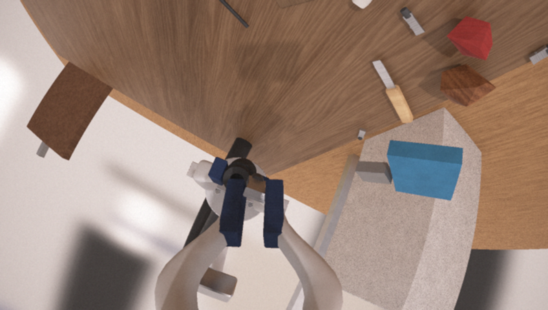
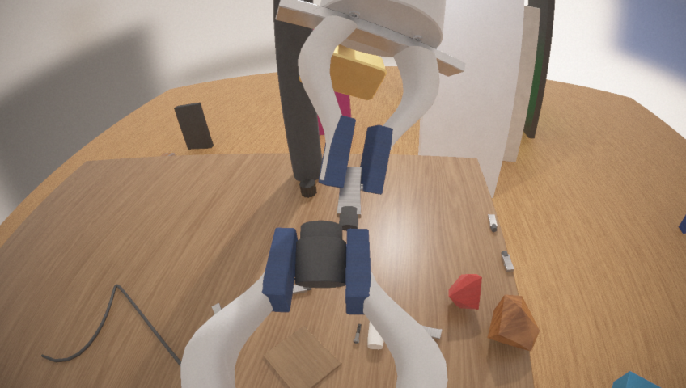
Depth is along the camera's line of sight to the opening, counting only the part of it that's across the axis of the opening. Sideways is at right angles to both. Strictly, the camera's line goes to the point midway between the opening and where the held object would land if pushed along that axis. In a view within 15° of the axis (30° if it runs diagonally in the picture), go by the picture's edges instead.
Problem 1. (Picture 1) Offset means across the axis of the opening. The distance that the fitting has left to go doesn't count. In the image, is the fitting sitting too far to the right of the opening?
Yes
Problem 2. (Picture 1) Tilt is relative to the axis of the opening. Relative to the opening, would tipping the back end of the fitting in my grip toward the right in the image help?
No
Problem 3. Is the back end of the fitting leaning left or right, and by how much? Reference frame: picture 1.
Right, 3°
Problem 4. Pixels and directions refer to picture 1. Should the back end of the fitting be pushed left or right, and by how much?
Left, 3°
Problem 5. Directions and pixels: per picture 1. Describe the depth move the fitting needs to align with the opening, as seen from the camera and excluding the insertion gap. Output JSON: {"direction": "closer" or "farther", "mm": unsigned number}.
{"direction": "farther", "mm": 7.1}
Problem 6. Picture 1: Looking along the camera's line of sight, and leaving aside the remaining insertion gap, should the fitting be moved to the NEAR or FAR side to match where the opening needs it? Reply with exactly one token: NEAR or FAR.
FAR
